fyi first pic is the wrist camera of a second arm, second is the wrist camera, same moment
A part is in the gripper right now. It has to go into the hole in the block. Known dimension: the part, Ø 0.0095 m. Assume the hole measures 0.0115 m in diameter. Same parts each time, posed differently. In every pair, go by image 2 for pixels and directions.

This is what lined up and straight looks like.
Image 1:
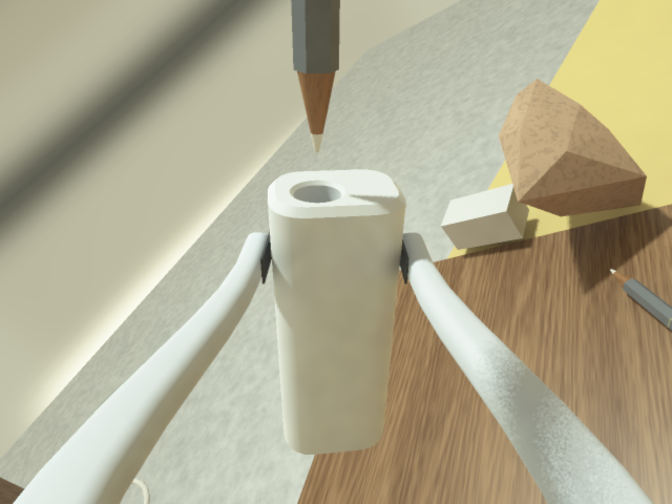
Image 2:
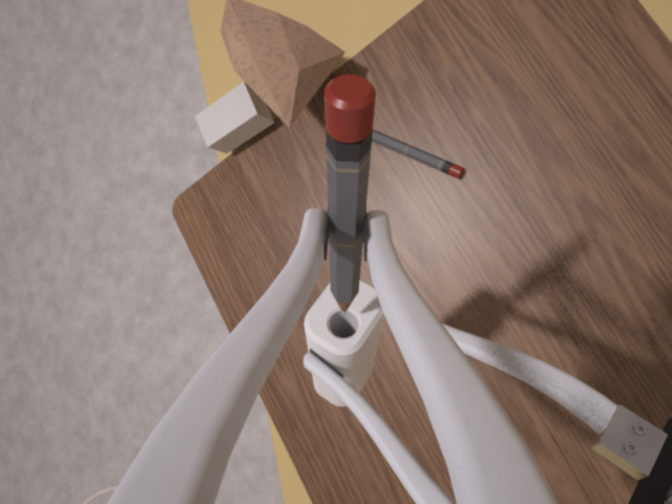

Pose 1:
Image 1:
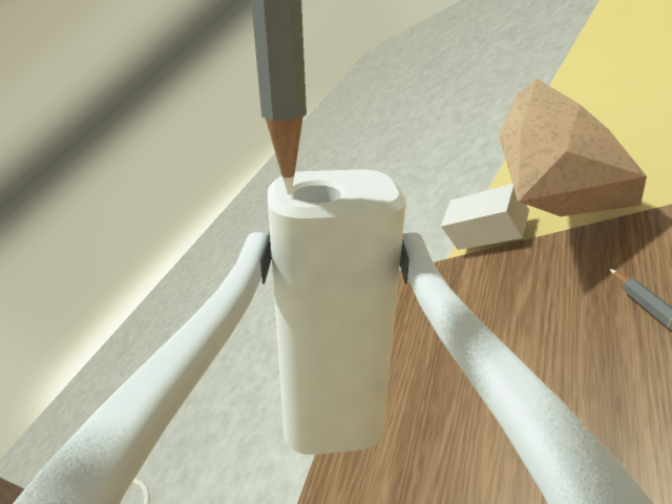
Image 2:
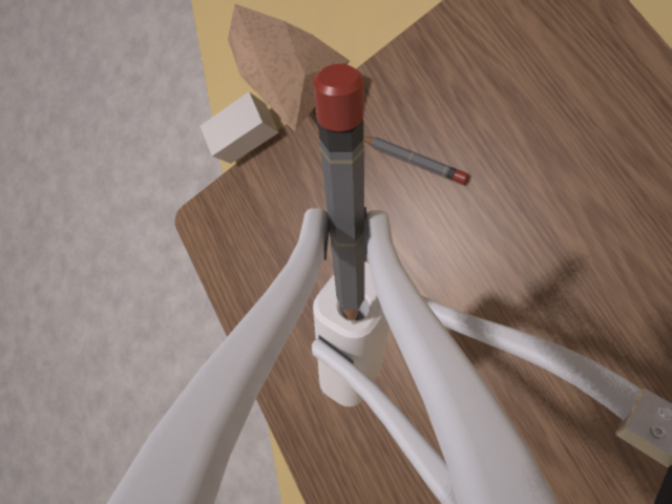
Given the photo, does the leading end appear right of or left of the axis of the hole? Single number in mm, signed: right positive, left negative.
-0.4

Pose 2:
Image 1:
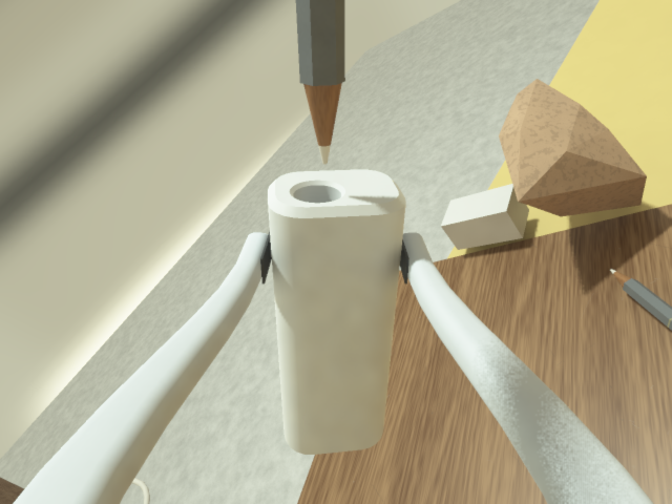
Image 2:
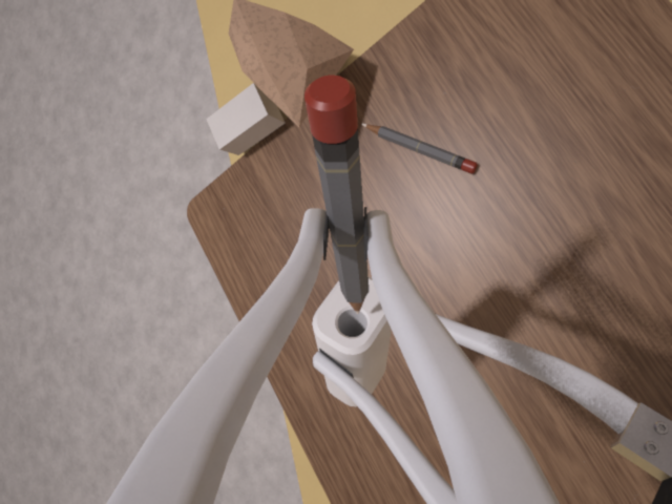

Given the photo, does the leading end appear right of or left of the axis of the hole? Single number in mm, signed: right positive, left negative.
2.2
